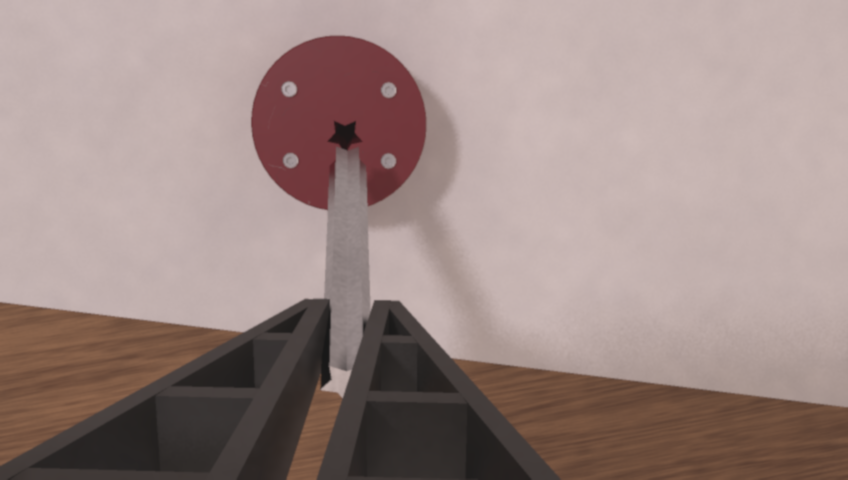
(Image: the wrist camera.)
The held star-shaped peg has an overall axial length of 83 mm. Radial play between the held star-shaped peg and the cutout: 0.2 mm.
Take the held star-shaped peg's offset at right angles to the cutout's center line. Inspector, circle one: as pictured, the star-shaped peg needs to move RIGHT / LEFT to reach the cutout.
Left

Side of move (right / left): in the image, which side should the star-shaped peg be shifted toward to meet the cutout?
Left

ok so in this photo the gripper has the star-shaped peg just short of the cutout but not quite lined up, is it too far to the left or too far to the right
too far to the right

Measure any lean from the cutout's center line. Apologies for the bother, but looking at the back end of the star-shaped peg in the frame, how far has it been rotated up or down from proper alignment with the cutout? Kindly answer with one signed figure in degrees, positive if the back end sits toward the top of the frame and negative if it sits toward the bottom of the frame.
-21.2°

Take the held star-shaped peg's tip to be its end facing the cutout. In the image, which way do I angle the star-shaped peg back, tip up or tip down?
Tip down

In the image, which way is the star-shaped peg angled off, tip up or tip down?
Tip up

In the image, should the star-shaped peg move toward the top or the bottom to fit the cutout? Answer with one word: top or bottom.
top
